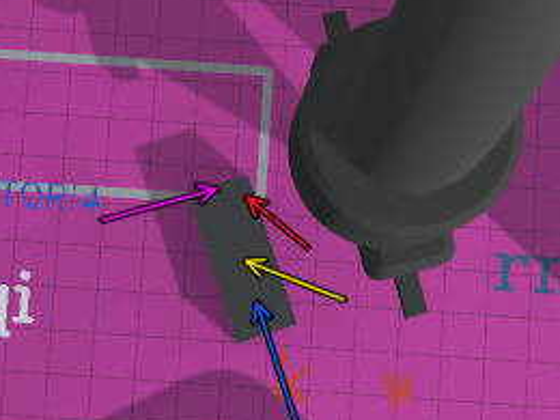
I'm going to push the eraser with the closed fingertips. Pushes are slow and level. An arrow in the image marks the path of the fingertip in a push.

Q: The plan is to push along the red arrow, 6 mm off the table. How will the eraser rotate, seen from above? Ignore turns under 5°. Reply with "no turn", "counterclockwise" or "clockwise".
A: counterclockwise

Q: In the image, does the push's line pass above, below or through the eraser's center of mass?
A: Above it

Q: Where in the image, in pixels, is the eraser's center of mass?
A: (242, 259)

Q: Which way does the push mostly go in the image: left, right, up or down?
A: left
